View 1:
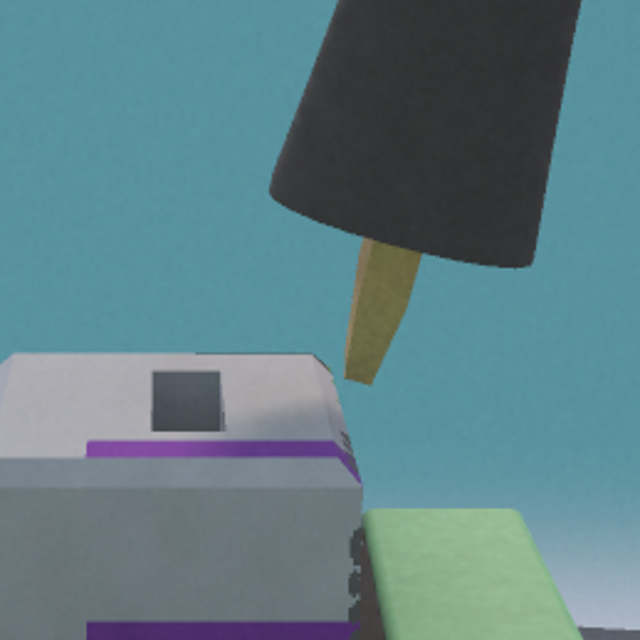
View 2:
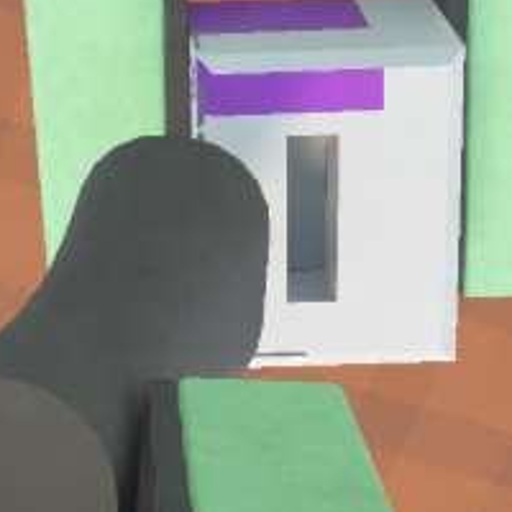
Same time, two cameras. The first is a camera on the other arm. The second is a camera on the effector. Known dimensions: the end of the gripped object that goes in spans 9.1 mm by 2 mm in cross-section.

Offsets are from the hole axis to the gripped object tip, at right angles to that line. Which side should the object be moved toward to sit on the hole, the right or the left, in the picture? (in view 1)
left
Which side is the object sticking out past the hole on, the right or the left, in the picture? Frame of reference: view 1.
right
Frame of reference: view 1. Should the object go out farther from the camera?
No
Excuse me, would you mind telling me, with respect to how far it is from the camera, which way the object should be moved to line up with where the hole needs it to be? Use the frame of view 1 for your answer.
Nearer the camera
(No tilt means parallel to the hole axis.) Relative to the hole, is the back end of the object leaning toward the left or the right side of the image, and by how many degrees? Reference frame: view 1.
Toward the right side, 14 degrees
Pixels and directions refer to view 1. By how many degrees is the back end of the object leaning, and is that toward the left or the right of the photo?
14°, toward the right.
